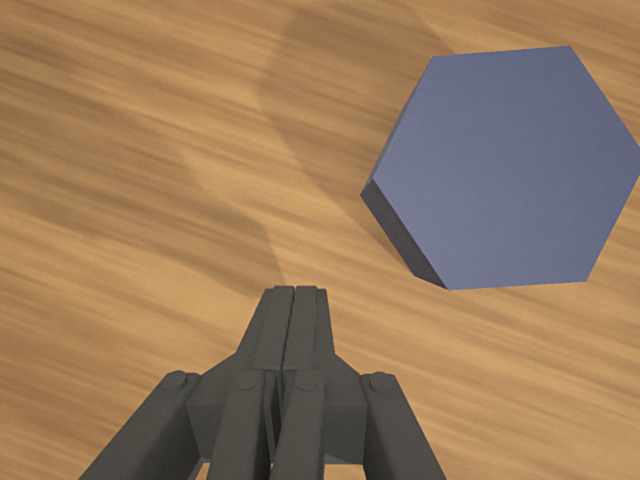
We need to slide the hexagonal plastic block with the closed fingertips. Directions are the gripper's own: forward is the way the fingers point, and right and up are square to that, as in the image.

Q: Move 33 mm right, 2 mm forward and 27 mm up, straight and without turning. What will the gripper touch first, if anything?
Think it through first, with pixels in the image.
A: Path of the gripper's tip: [296, 312] to [399, 237]
Height above the table: 15 mm to 24 mm
After 31 mm, a finger hits the hexagonal plastic block at [403, 232].
Answer: The hexagonal plastic block
